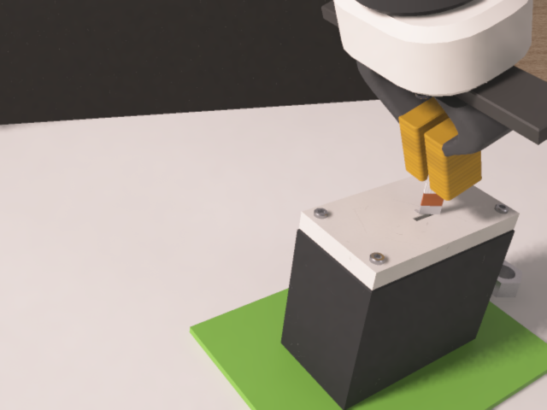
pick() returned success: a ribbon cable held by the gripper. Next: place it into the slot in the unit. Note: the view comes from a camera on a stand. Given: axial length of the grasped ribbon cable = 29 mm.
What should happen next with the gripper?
Twist the ribbon cable 29° anticlockwise, as seen from its rear end. Shift the ribbon cable 1.9 mm to the left and 2.9 mm toward the viewer. Then push it straight in.
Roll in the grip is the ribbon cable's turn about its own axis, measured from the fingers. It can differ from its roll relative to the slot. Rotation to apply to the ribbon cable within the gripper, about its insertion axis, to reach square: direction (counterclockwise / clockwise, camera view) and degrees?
counterclockwise, 24°
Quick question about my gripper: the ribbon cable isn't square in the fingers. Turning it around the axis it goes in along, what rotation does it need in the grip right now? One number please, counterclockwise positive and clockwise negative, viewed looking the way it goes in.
24°
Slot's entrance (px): (423, 216)
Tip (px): (429, 213)
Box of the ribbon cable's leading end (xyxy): [418, 212, 439, 214]
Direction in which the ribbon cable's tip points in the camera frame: [-0.09, 0.83, 0.54]
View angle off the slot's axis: 59°
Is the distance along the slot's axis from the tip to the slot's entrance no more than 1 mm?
Yes
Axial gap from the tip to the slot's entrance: 0.2 mm
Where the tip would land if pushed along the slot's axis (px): (429, 213)
